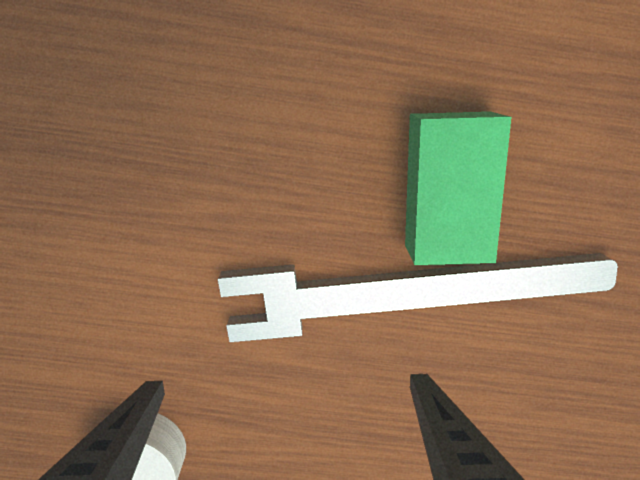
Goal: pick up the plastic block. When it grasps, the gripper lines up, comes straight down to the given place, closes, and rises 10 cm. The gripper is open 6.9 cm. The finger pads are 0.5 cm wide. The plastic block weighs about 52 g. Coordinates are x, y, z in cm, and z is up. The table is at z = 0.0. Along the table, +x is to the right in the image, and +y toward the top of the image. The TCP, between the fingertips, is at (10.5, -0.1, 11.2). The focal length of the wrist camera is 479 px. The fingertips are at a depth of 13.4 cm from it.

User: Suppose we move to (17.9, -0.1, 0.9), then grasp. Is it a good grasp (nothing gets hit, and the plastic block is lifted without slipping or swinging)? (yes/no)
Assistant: yes

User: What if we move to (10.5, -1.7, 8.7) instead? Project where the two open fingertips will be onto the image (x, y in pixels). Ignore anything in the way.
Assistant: (191, 381) and (393, 376)

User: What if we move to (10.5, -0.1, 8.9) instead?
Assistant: (184, 342) and (396, 337)

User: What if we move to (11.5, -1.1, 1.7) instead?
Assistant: (247, 279) and (393, 276)

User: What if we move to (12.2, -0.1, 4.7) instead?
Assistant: (254, 286) and (423, 282)

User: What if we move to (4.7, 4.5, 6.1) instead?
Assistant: (26, 186) and (224, 181)

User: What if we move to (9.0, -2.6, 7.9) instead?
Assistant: (157, 388) and (348, 383)

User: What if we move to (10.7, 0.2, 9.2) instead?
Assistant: (188, 340) and (406, 335)

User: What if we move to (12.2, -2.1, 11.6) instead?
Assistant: (228, 454) and (469, 448)
